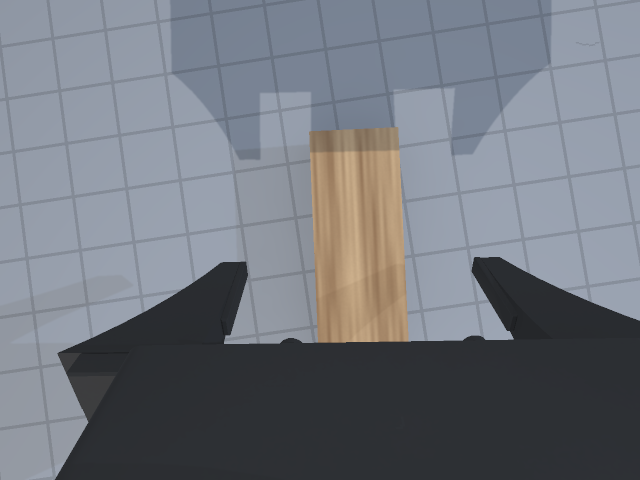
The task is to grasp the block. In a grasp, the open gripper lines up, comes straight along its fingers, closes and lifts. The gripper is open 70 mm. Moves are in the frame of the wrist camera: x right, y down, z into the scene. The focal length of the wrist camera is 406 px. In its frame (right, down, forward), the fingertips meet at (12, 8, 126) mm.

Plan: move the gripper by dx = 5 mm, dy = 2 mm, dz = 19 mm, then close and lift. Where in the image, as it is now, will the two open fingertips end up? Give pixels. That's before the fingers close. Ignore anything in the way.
(269, 270) and (464, 267)

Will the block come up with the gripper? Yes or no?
Yes

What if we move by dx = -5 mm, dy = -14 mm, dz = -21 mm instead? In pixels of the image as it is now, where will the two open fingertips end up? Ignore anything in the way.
(215, 221) and (483, 215)

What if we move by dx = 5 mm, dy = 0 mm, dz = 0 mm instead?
(263, 268) and (488, 263)
